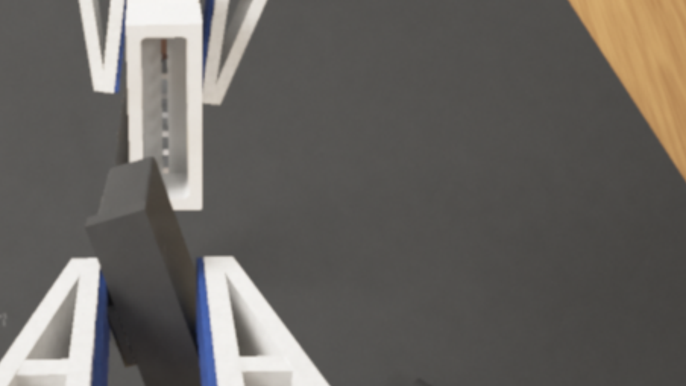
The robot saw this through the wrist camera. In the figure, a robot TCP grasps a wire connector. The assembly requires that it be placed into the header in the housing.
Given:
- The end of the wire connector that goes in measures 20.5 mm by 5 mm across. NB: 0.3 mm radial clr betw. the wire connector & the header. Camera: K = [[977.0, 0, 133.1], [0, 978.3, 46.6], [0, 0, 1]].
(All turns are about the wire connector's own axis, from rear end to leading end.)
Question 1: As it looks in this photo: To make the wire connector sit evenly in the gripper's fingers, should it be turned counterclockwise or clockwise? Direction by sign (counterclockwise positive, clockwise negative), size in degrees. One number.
-17.7

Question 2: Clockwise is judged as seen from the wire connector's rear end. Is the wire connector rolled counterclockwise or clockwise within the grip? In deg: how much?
counterclockwise, 17.7°

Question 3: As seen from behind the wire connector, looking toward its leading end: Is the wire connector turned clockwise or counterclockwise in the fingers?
counterclockwise

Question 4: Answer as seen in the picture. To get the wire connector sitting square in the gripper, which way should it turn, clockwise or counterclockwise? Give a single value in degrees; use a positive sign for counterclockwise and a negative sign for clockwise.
-17.7
